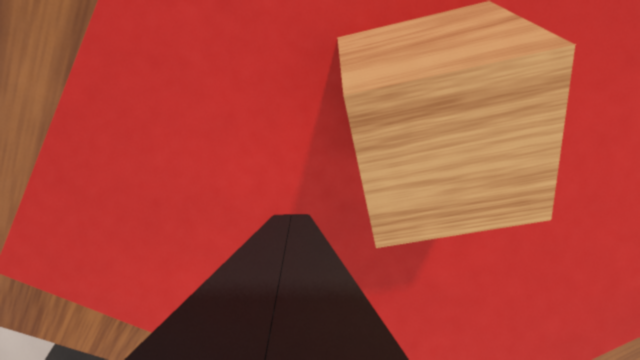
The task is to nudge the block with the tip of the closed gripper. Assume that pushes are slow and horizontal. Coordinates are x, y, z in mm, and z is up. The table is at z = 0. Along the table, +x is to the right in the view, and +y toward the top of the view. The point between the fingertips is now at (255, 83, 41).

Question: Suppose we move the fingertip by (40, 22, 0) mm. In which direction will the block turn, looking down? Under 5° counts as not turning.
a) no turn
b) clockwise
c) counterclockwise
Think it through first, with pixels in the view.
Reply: The push goes from (292, 219) to (457, 148).
In the view, it goes mostly right.
The center of mass is at (434, 120). Projected to the push's height, it's at (452, 153).
The push's line passes through the center of mass.
Pushing right, through the center of mass, slides it with almost no turn.
Answer: a
